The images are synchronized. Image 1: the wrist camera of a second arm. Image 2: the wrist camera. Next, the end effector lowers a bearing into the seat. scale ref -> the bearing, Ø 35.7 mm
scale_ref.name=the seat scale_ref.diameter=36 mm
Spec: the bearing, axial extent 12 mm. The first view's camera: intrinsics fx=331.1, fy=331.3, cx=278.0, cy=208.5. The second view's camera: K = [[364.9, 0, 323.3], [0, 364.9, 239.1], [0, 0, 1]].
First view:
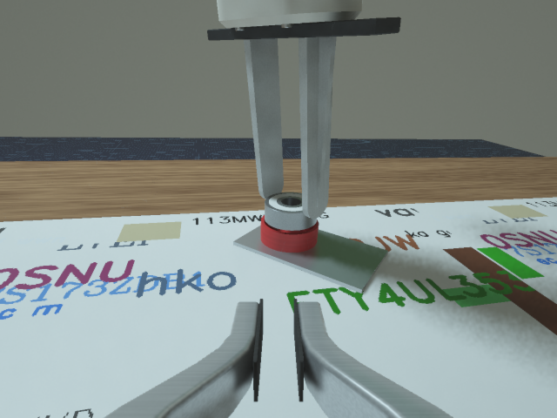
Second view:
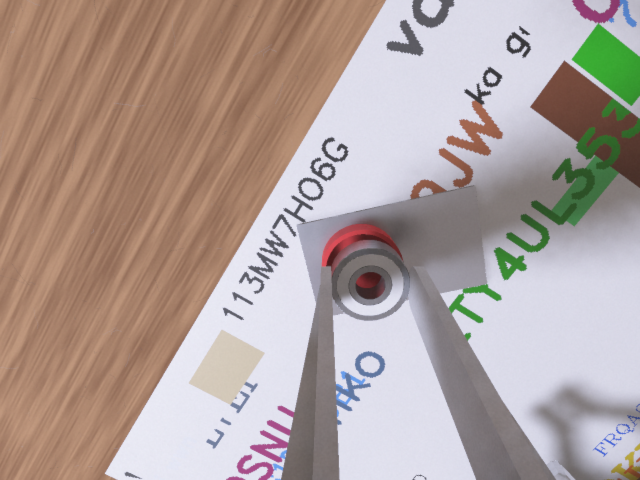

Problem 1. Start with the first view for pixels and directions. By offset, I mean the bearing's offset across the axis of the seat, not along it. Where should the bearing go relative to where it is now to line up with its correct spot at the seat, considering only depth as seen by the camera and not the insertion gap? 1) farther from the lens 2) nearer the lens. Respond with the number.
1
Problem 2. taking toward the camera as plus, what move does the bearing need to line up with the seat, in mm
-2.4 mm
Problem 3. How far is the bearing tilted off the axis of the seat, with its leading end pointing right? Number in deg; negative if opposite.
1
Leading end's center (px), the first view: (290, 218)
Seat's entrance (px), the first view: (289, 221)
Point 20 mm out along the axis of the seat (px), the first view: (291, 194)
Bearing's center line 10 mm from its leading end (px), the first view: (291, 204)
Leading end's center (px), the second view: (367, 275)
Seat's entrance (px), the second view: (362, 269)
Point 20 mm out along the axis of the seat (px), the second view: (367, 285)
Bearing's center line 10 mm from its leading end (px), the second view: (369, 283)
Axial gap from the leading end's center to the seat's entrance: 3.4 mm
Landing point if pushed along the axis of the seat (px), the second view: (366, 272)
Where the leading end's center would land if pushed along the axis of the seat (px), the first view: (290, 222)
